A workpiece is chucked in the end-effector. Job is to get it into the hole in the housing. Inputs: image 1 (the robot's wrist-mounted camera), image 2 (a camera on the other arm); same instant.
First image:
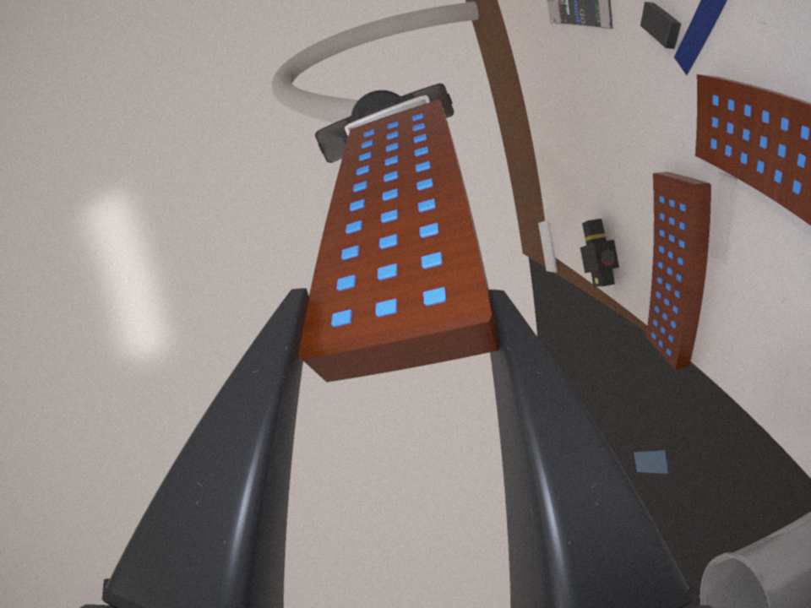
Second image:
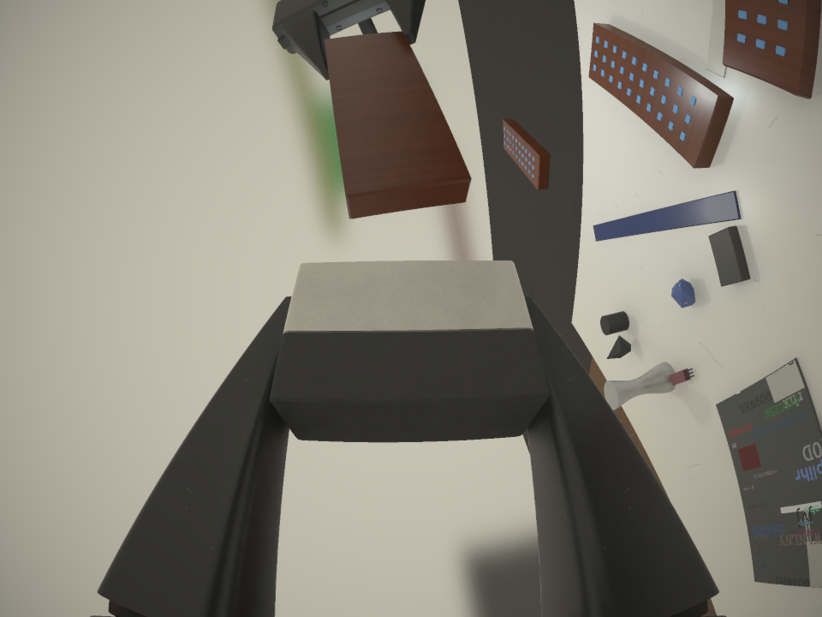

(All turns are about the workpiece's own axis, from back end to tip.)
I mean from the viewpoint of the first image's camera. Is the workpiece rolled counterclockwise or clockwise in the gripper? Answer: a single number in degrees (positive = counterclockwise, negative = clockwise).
21

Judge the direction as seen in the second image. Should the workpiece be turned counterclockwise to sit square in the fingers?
Yes
